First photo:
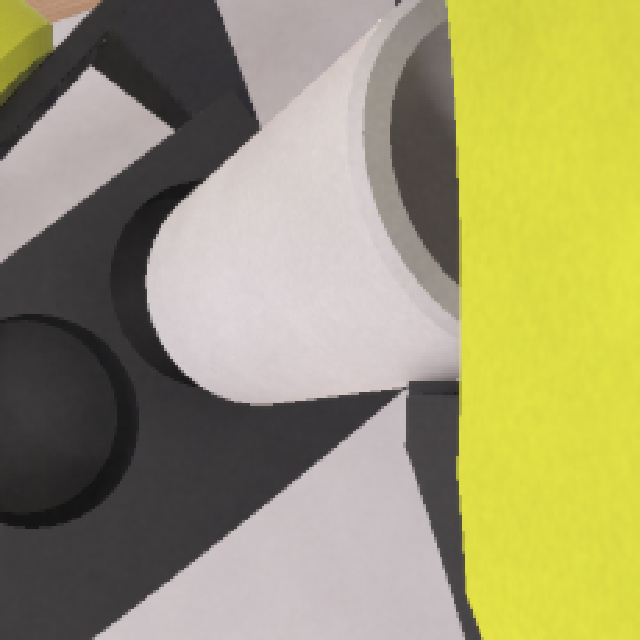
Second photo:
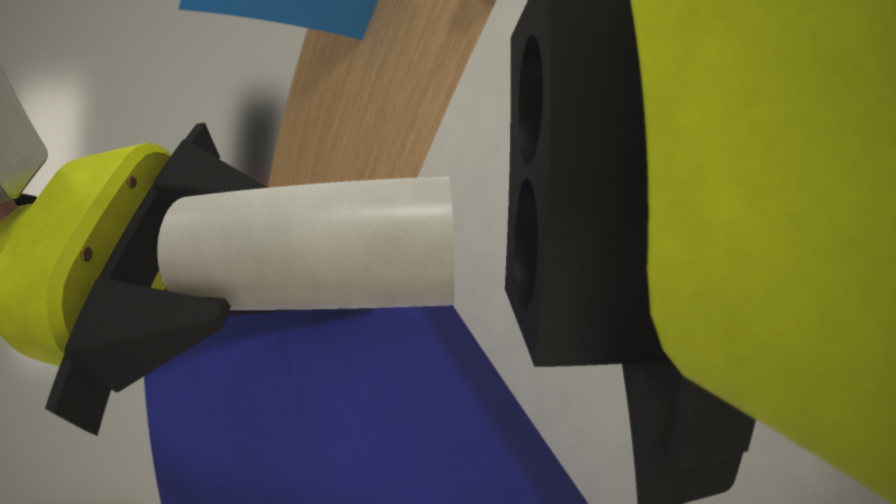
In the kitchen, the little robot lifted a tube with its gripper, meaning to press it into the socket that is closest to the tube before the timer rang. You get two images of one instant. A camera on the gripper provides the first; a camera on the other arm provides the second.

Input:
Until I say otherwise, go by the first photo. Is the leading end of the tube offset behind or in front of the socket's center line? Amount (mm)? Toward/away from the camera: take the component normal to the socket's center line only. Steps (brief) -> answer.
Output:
The first photo: leading end at [257, 289], socket at [212, 283]
The second photo: leading end at [450, 240], socket at [524, 244]
Let g be the gap along the axis, d the offset away from the first photo's camera, and s the offset downward in the first photo
s ≈ 3.0 mm
In the first photo it looks 7.0 mm out along the axis: 0.27 g + 0.96 d - 0.02 s = 7.0
In the second photo it looks 22.0 mm out along the axis: 0.98 g + 0.09 d + 0.15 s = 22.0
Solving: g = 21.9 mm, d = 1.2 mm
Final answer: 1.2 mm behind

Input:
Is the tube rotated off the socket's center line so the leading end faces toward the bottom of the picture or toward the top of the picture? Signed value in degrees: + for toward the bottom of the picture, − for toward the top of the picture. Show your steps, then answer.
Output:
Leading end at [257, 289]
50 mm back along its center line: [375, 234]
If it were straight, that would be at [375, 260]
The difference has a component of 25.6 px toward the top of the picture
At about 8.08 px/mm, that's 25.6 / 8.08 = 3.2 mm
Its tail end leans asin(3.2 / 50) = 4° that way, so its leading end points toward the bottom of the picture
Final answer: 4

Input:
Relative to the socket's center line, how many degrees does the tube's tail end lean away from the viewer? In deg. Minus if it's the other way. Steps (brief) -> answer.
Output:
If it were straight, the tube would be seen about 18° from end-on
It's seen about 19° from end-on
Its tail end leans 19 - 18 = 1° away from the viewer, so its leading end points toward the viewer
Final answer: 1
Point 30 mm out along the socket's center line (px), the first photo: [261, 269]
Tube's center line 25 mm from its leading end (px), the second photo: [368, 244]
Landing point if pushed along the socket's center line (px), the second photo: [522, 242]
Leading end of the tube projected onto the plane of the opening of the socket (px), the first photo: [223, 297]
